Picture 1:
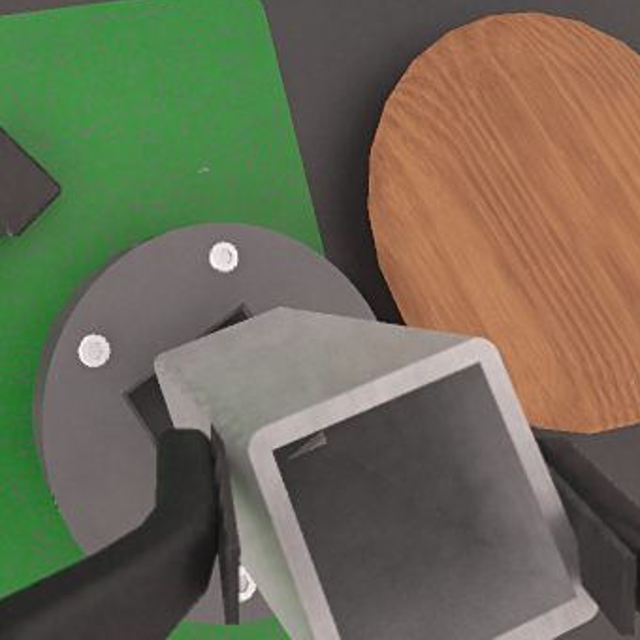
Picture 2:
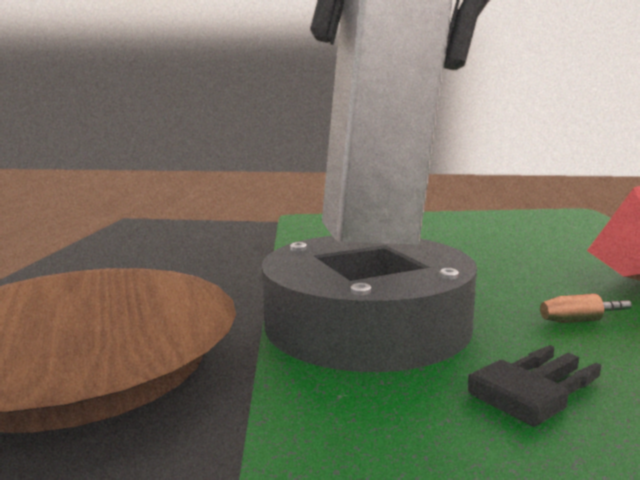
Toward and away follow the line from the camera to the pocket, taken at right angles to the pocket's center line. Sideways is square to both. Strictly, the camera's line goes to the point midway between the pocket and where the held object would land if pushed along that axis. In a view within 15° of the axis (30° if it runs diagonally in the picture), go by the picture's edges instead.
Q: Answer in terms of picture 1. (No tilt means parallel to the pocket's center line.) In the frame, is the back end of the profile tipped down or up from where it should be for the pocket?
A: down
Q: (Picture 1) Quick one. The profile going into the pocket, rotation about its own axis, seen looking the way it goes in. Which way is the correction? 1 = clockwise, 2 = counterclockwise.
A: 2
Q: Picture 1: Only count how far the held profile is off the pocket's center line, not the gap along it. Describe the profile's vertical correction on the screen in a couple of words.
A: Move it down
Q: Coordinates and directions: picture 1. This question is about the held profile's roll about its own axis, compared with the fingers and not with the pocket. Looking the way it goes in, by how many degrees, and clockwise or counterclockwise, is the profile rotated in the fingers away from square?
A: It's rotated 21° counterclockwise away from square.
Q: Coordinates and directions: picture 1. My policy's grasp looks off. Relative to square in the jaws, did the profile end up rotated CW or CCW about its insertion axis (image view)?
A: CCW
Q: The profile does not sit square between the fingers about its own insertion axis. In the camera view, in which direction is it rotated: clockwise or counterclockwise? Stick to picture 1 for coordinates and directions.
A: Counterclockwise
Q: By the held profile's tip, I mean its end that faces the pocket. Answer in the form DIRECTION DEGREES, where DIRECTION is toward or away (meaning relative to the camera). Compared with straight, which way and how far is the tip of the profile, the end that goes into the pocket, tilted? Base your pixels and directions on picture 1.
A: away 5
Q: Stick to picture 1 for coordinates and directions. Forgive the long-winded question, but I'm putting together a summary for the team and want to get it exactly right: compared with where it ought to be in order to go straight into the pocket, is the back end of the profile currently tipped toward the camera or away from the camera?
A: Toward
